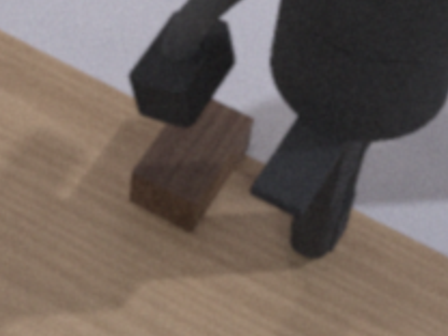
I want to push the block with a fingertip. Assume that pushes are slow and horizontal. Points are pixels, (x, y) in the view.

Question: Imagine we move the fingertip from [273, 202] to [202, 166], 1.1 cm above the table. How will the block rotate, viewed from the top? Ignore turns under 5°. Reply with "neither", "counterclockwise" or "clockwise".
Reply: neither
